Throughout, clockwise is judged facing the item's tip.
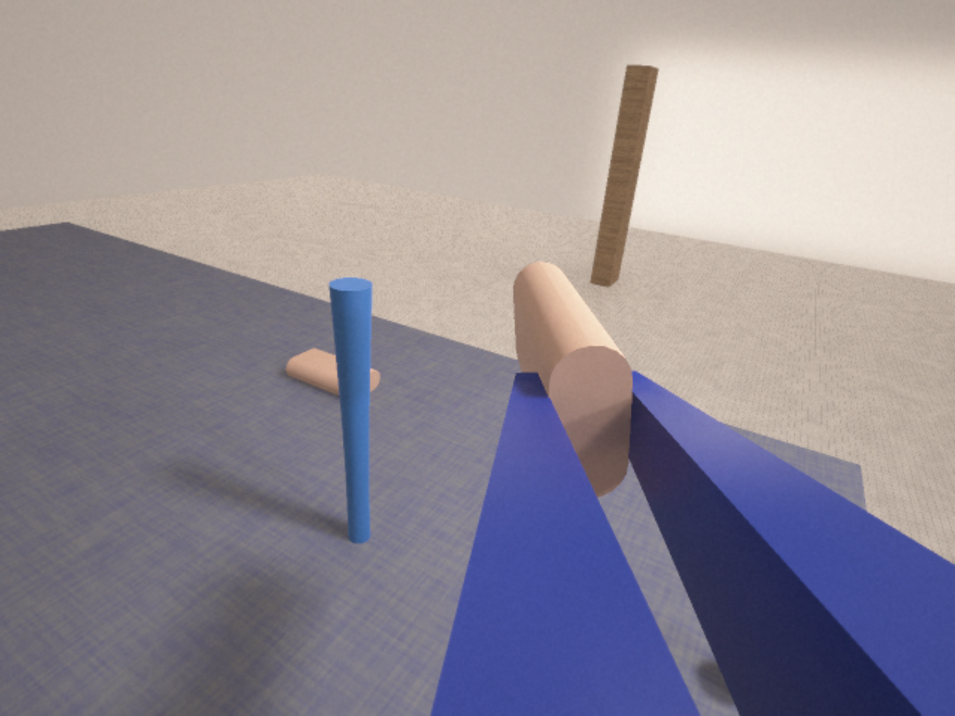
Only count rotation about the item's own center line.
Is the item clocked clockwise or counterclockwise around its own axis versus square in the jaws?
clockwise
